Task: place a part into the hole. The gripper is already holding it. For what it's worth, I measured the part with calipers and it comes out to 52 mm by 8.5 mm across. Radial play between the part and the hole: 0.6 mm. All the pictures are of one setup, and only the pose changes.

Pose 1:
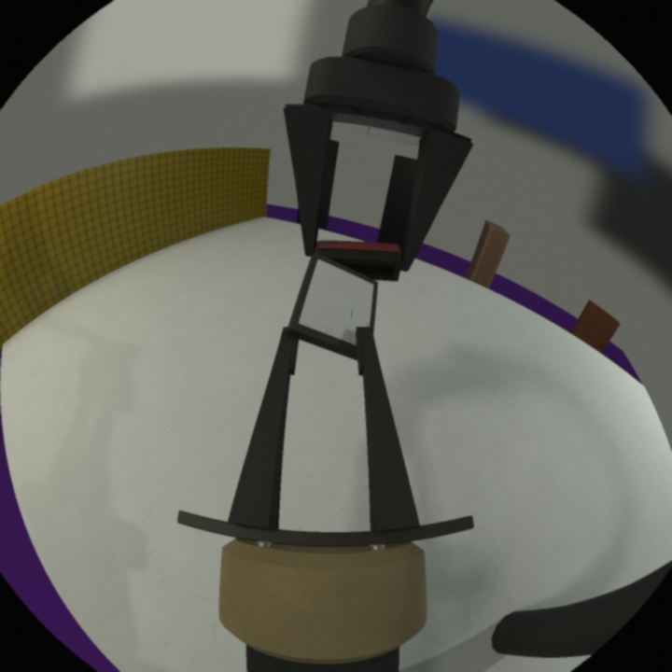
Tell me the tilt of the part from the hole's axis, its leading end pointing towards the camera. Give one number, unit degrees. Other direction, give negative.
9

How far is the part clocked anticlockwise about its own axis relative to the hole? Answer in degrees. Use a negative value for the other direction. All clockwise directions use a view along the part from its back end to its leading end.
-26

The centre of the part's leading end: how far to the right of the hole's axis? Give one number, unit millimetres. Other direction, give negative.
-9.7

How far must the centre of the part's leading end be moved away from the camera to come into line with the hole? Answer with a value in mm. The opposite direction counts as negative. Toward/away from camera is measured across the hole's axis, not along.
0.6

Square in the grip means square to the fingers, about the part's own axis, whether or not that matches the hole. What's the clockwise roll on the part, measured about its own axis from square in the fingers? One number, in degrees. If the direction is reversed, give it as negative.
25

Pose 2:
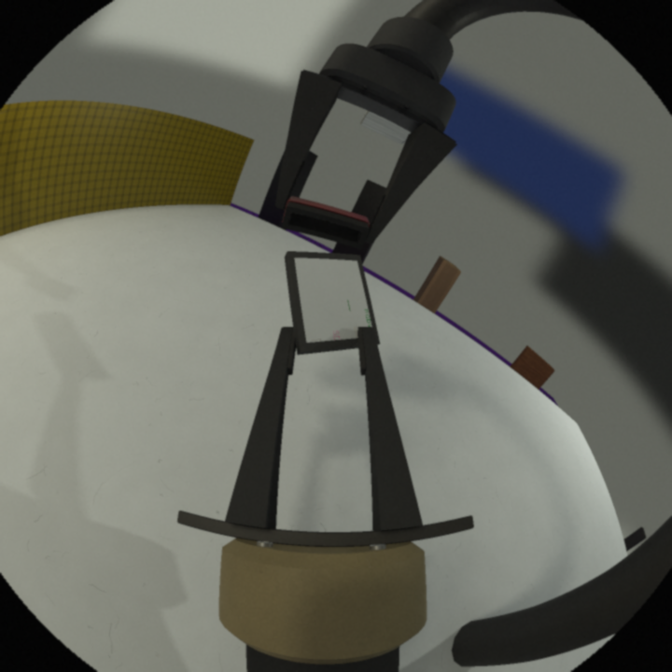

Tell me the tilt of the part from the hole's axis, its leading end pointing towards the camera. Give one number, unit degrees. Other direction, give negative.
32

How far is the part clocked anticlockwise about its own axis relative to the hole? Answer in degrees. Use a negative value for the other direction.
-3

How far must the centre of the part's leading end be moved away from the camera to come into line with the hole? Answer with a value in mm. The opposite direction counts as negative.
-11.2

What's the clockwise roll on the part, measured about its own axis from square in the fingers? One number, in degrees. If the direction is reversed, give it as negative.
23

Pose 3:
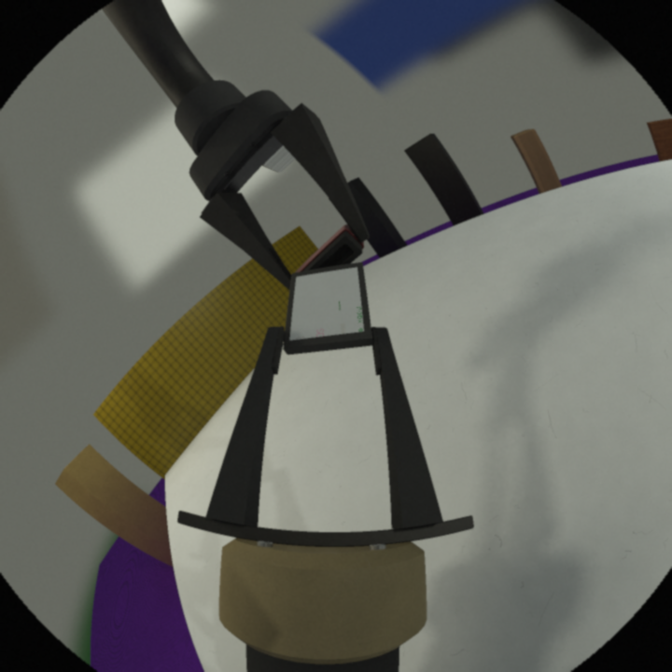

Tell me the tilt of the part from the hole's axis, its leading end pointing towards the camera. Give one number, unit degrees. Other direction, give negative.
14

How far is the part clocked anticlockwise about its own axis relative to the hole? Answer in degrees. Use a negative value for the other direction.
-35

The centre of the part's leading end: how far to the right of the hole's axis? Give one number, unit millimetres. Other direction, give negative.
2.4

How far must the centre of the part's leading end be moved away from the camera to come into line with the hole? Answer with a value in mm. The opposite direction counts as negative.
2.2

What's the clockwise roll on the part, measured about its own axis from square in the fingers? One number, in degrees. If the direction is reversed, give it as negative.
-11

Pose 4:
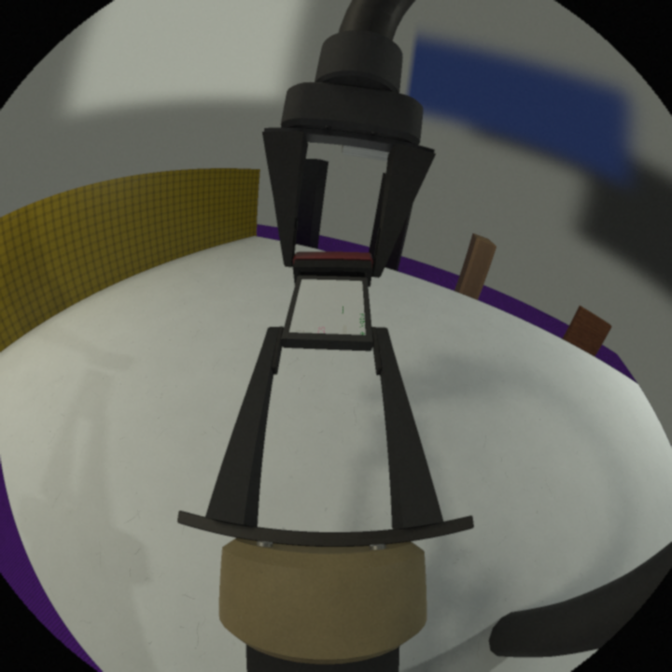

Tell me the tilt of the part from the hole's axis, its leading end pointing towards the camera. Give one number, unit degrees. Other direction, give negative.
2

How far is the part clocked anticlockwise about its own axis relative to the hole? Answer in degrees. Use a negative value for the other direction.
0

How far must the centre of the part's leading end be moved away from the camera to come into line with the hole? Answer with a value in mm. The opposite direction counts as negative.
2.8

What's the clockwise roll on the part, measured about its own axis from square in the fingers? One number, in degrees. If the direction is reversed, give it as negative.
0

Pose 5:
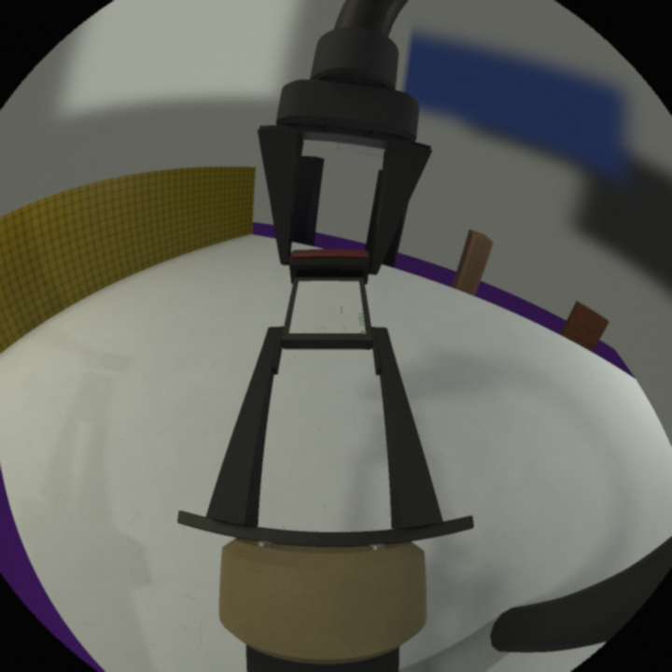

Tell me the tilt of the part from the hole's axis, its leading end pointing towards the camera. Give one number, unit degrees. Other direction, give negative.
0

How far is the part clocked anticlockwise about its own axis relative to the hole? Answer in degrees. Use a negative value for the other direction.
0

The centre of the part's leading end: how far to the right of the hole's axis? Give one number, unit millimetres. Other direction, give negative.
0.0

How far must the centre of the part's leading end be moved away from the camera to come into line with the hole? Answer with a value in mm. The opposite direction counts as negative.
0.0

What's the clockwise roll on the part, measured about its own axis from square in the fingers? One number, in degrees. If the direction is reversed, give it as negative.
0

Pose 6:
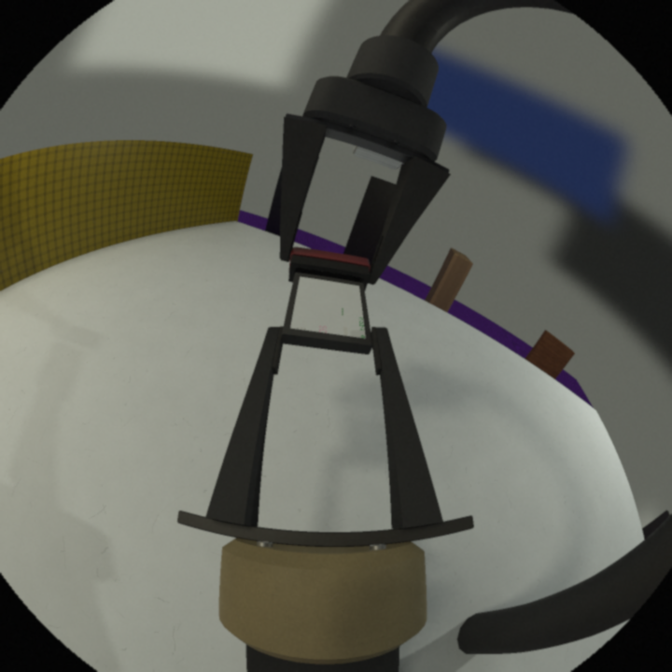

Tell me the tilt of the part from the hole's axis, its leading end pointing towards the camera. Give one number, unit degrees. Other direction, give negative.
0

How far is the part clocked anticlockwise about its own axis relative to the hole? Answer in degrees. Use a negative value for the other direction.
0

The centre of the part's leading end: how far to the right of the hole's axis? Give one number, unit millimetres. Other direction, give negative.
0.0

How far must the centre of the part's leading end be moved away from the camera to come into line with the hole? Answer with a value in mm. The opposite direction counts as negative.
0.4

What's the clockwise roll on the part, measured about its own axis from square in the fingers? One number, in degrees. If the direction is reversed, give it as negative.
11

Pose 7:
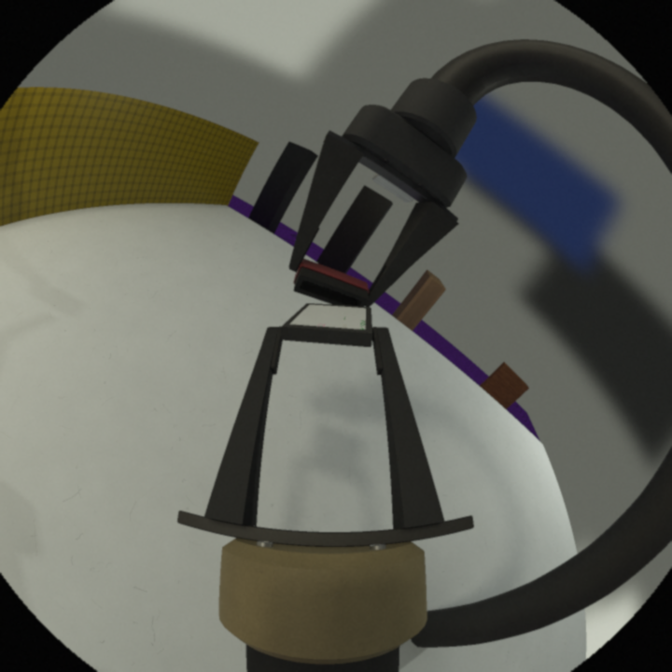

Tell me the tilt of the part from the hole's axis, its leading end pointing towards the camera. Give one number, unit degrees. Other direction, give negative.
-27

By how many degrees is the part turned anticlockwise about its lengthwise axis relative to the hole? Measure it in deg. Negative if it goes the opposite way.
24

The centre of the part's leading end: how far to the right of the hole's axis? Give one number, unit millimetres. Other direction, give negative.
5.2

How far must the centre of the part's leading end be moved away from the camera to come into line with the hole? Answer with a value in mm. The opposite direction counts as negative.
-2.7

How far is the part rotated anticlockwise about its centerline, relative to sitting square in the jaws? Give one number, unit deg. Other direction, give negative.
-2

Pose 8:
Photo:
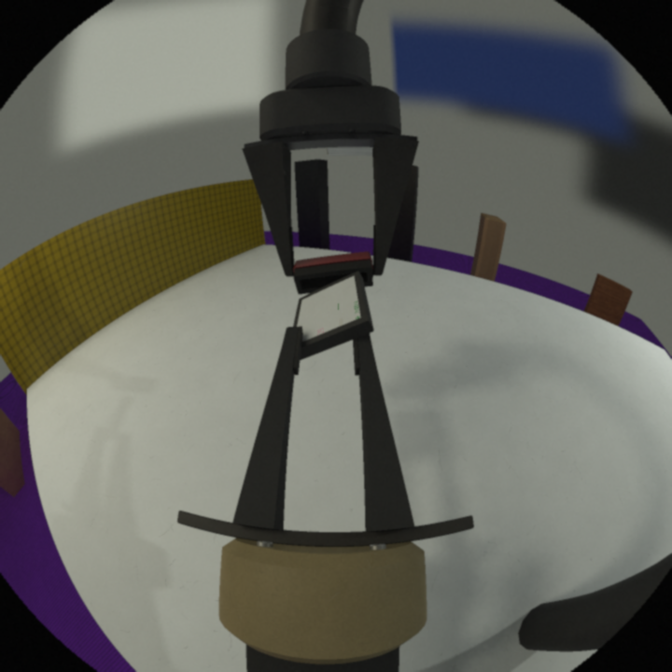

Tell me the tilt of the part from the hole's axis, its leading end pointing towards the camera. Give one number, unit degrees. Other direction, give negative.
-7

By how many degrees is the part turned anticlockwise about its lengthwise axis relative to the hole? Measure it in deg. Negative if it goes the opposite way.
19

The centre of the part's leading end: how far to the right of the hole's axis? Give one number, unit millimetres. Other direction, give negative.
-2.7

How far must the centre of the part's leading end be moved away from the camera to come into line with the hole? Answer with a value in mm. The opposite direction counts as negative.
-1.9

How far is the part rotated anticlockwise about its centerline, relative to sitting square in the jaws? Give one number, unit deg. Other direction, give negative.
28
